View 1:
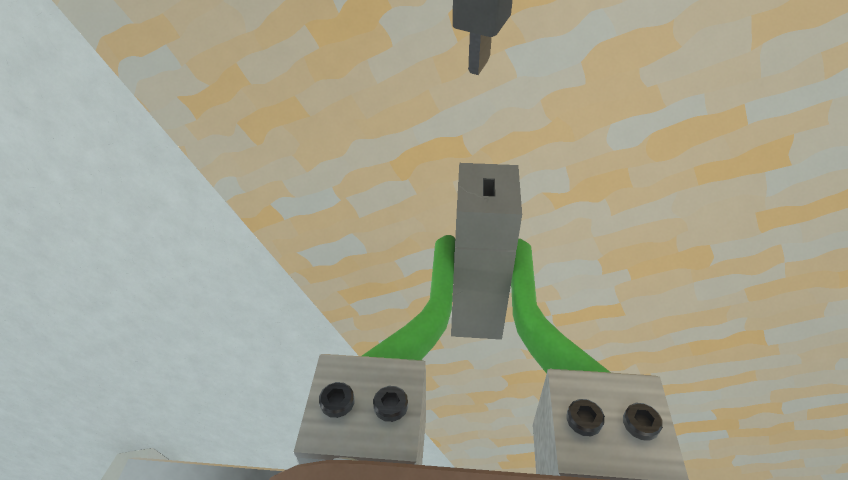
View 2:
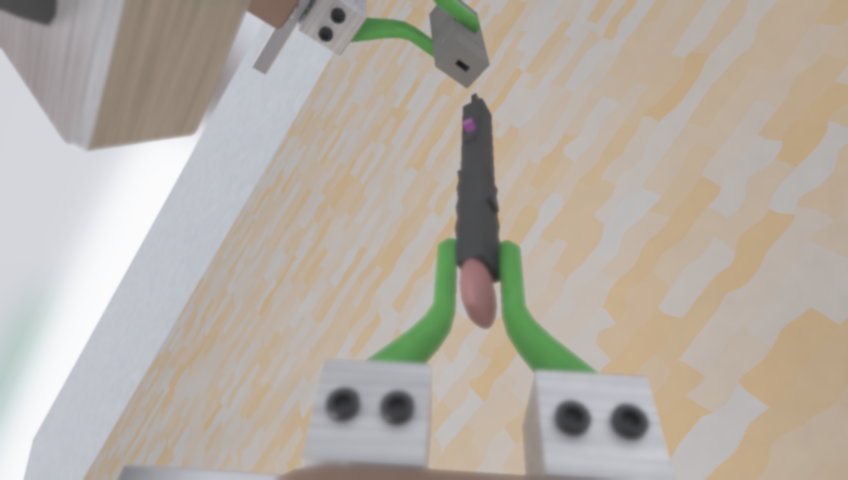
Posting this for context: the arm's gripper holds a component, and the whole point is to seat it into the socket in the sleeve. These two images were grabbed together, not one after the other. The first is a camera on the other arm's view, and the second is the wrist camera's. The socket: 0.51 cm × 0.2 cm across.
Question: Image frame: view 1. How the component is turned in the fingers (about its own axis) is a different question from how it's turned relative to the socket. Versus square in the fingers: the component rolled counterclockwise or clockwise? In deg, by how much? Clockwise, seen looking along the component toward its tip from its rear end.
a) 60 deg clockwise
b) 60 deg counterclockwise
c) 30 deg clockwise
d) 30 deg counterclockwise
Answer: d
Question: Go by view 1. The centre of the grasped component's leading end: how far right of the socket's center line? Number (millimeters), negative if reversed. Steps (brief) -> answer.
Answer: Tip at (479, 67), socket at (489, 187)
Gap along the axis ≈ 24.1 mm
Pushed straight in, it lands at (470, 186)
Its miss has a component of 18.1 px left
Scale that way ≈ 5.25 px/mm
Offset = 18.1 / 5.25 = 3.4 mm
=> -3.4
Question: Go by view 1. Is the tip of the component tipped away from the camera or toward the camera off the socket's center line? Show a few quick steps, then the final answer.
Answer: Tip at (479, 67)
10 mm back along its center line: (482, 7)
If it were straight, that would be at (483, 2)
The difference has a component of 4.0 px toward the camera
At about 2.61 px/mm, that's 4.0 / 2.61 = 1.5 mm
Its rear end leans asin(1.5 / 10) = 9° that way, so its tip points away from the camera
=> Away
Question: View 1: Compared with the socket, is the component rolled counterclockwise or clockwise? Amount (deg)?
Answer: Clockwise, 22 deg
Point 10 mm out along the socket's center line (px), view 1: (493, 142)
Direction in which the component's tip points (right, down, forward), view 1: [0.03, 0.60, 0.80]
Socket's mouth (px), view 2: (462, 65)
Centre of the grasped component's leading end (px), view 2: (477, 98)
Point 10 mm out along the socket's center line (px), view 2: (465, 81)
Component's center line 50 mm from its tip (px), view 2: (477, 198)
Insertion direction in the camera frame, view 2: [-0.05, -0.75, 0.66]
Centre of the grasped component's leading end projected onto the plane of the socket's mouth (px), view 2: (469, 58)
